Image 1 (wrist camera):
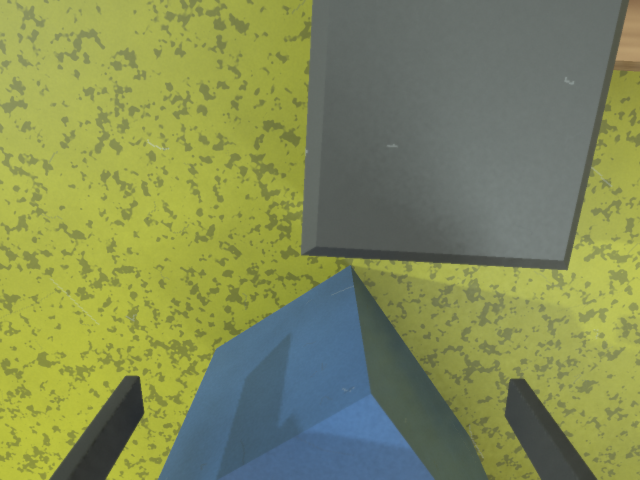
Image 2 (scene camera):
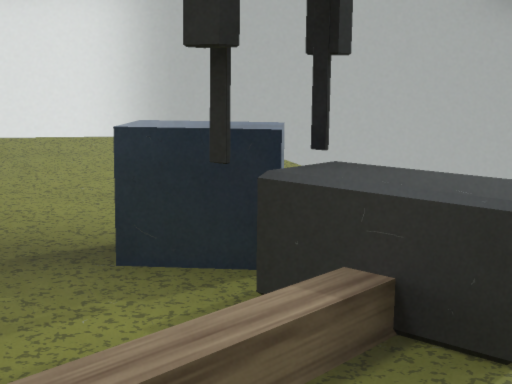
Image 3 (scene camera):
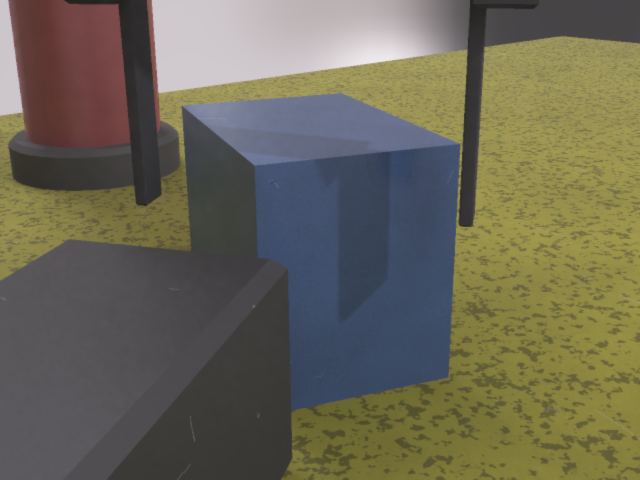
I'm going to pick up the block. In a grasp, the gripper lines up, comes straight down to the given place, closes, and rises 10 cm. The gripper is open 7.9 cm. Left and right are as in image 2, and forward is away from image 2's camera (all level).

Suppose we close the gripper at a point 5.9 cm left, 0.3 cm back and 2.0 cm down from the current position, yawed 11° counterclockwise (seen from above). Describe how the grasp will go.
A finger hits the block on the way in.
